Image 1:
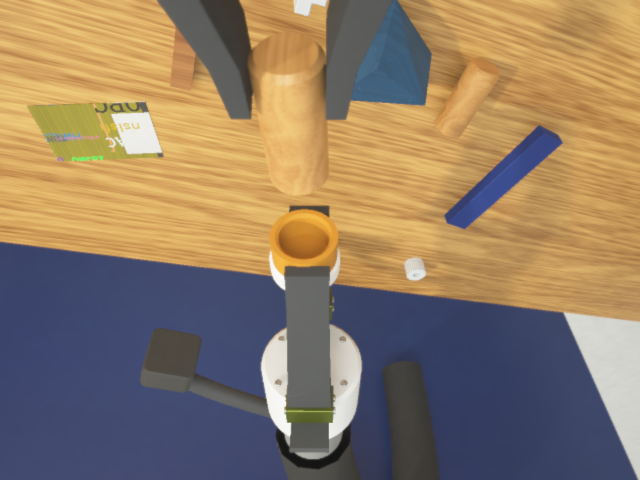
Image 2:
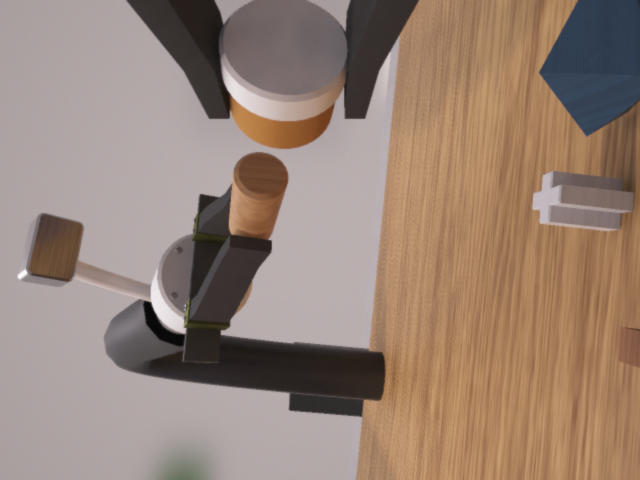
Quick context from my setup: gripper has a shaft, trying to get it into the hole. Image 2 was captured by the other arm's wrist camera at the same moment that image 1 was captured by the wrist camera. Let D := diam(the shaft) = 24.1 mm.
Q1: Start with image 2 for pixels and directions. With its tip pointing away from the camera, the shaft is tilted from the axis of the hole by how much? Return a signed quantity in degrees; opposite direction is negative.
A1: 2

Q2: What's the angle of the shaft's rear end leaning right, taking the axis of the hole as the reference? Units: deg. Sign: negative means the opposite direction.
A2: -5
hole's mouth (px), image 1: (303, 235)
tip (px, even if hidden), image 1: (299, 174)
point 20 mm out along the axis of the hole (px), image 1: (302, 209)
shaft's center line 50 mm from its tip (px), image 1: (288, 73)
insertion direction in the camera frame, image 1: [0.00, 0.60, 0.80]
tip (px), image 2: (261, 173)
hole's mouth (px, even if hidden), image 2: (282, 104)
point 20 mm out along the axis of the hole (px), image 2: (279, 137)
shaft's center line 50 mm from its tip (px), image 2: (252, 220)
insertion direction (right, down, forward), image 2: [0.12, -0.34, -0.93]
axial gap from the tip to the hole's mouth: 0.0493 m
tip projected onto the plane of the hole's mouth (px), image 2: (261, 103)
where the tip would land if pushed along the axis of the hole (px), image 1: (303, 246)

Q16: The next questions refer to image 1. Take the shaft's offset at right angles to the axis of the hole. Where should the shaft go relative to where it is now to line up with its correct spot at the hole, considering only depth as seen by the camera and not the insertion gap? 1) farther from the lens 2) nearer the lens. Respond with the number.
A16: 1
